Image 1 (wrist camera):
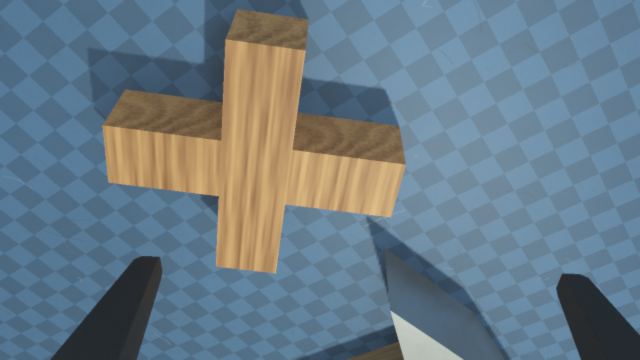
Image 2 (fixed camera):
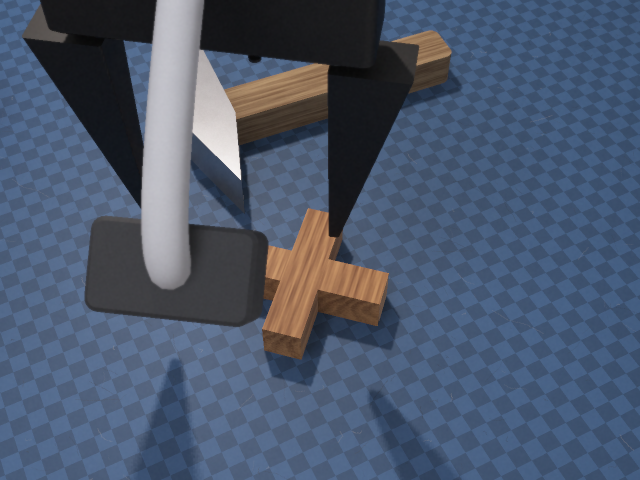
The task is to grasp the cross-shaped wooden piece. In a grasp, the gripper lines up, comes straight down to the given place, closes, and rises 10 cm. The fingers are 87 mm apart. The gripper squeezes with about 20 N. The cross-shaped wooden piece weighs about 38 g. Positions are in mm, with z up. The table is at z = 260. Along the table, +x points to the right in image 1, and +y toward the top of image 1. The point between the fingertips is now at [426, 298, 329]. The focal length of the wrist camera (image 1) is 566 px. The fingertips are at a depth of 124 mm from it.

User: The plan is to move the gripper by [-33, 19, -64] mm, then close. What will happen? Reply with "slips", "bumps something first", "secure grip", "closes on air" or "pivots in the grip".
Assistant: secure grip
